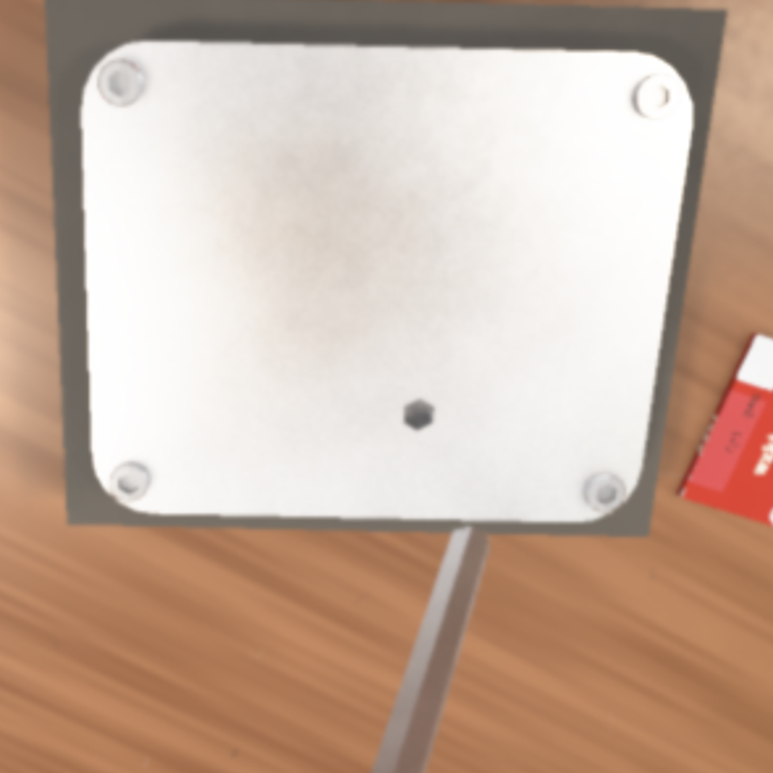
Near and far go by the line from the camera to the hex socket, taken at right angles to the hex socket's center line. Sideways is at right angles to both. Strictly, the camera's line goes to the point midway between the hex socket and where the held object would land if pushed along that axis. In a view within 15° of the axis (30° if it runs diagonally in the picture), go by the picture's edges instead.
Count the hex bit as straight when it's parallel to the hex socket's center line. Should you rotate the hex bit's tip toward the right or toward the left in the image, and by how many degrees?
Toward the left, 23°
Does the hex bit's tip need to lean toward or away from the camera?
It needs to lean away from the camera.
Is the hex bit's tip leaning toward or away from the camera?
It's leaning toward the camera.
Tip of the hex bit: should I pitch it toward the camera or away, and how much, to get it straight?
Away, 4°
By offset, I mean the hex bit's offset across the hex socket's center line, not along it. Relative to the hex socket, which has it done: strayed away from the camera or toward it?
away
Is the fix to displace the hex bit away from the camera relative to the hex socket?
No
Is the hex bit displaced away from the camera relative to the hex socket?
Yes
